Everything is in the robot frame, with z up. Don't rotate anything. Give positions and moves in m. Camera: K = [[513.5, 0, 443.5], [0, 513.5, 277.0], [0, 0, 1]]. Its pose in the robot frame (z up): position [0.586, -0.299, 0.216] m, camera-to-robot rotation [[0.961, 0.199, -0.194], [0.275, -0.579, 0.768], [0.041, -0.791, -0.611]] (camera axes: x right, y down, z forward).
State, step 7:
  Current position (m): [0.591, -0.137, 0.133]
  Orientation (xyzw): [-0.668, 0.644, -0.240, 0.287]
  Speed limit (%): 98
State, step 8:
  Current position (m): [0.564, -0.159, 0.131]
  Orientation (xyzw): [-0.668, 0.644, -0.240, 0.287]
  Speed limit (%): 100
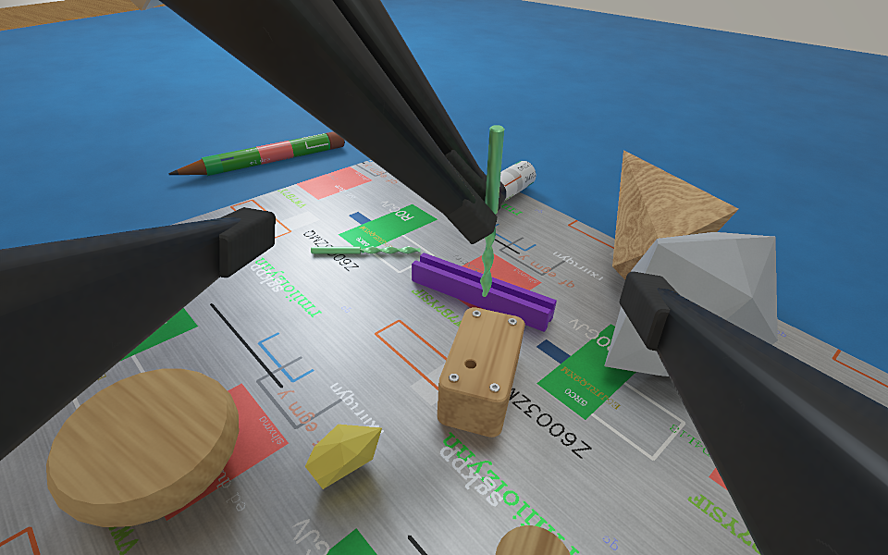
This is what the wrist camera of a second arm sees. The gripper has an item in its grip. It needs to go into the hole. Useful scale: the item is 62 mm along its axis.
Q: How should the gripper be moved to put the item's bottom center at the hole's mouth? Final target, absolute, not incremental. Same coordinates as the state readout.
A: [0.562, -0.162, 0.097]
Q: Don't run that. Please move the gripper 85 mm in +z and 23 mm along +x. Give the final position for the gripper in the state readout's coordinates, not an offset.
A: [0.587, -0.159, 0.216]
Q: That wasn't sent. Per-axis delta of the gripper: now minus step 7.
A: [-0.027, -0.022, -0.002]
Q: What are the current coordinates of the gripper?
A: [0.564, -0.159, 0.131]
